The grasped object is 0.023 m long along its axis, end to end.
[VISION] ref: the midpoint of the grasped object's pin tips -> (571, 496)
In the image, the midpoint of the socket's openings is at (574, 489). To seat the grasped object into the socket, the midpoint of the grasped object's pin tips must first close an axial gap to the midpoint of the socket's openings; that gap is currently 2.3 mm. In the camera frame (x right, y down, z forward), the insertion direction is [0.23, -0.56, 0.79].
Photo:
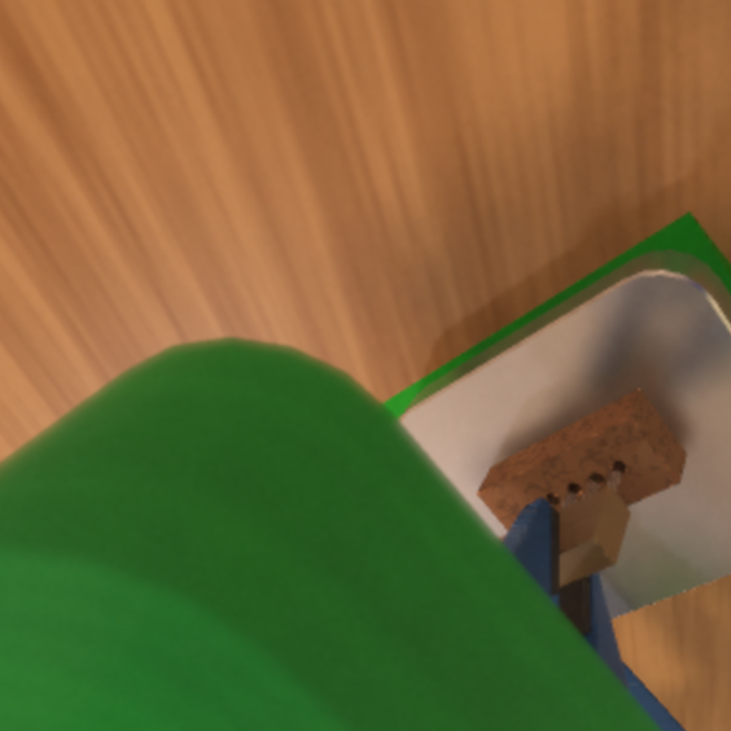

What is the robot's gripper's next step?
It's lined up and straight, so push it straight in.
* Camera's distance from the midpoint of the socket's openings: 16.7 cm
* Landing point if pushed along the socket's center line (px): (573, 489)
